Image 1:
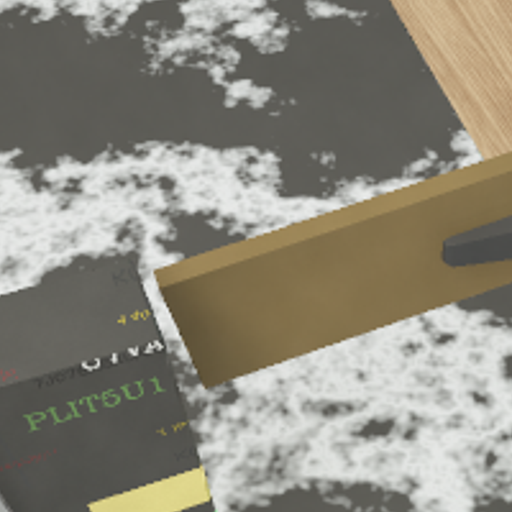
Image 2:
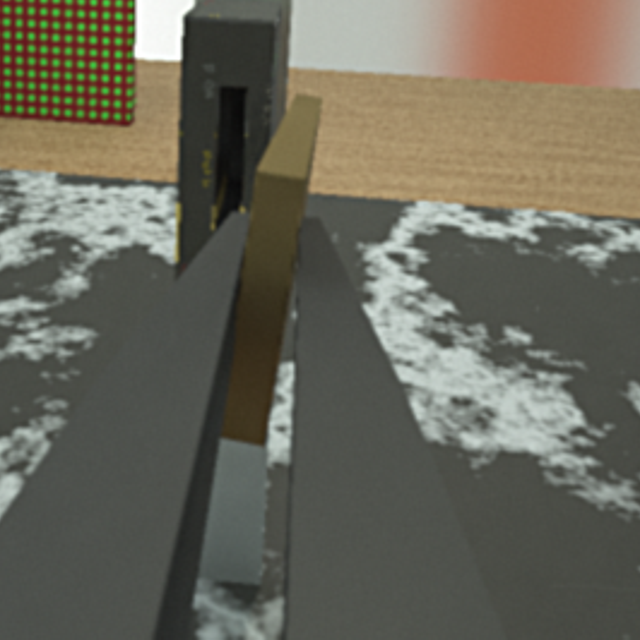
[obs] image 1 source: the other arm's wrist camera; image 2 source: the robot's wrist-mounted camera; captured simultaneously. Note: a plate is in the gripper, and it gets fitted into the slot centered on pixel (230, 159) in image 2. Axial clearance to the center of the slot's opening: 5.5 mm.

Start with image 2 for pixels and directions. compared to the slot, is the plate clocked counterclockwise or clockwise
clockwise

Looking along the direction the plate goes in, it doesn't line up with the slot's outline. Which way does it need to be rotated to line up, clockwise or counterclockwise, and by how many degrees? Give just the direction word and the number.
counterclockwise 5.0

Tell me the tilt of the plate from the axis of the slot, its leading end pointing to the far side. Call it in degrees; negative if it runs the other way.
6.0

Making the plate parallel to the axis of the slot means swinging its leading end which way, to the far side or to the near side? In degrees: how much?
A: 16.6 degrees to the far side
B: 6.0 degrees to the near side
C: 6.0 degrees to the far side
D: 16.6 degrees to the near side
B

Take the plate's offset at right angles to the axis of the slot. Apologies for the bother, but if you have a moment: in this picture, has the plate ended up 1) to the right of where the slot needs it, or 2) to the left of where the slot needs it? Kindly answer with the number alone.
1

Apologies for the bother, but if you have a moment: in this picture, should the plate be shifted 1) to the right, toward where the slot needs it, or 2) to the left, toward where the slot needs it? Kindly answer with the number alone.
2

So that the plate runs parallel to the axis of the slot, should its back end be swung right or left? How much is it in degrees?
3.2 degrees right

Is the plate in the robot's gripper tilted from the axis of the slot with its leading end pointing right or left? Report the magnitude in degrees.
3.2 degrees right

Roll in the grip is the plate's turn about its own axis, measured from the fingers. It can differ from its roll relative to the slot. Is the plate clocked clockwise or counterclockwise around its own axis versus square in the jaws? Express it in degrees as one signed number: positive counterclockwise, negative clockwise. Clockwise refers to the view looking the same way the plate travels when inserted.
-5.1
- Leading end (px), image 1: (180, 333)
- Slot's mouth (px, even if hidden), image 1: (177, 393)
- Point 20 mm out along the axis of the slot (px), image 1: (262, 367)
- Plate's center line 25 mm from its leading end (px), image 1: (281, 298)
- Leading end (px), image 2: (298, 169)
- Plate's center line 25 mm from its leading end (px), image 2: (292, 194)
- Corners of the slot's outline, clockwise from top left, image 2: (219, 86), (247, 88), (241, 230), (214, 228)
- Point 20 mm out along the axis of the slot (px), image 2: (221, 186)
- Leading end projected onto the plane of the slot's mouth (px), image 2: (298, 162)
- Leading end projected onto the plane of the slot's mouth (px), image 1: (156, 340)

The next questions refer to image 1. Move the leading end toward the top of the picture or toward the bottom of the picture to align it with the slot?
Down

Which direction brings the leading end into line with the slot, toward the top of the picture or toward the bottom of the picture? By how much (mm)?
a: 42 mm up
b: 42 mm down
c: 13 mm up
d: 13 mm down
d
